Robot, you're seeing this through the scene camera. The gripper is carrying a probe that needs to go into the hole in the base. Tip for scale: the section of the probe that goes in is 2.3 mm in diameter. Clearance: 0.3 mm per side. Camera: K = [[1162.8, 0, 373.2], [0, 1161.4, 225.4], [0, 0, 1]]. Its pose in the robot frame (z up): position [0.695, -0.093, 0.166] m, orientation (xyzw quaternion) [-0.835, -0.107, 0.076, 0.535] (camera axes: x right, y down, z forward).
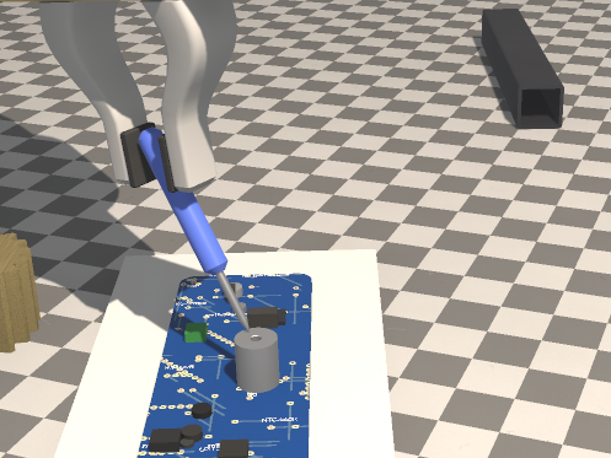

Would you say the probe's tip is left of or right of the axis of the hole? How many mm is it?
left, 1.6 mm
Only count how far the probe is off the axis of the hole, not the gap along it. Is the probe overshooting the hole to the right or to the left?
left
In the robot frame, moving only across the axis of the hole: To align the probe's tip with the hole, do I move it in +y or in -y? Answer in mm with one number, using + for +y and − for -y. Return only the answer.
-2.5
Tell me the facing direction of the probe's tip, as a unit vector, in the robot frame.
[0.52, -0.23, -0.82]
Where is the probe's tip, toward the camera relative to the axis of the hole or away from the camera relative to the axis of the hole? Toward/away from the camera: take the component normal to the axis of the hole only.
away
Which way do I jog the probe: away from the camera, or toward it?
toward
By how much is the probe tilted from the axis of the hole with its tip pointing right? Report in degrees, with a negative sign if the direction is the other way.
+23
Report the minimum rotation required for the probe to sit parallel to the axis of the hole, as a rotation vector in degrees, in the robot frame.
[14, 32, 0]
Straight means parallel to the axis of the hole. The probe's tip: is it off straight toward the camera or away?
Toward, by 27°.
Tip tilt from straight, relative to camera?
27° toward the camera.
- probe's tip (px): (249, 331)
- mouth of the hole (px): (255, 338)
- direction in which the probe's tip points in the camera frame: [0.45, 0.89, 0.01]
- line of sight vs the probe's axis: 87 degrees
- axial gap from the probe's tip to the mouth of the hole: 0.2 mm
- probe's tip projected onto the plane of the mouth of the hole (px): (249, 332)
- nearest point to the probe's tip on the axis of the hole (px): (255, 337)
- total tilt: 35 degrees
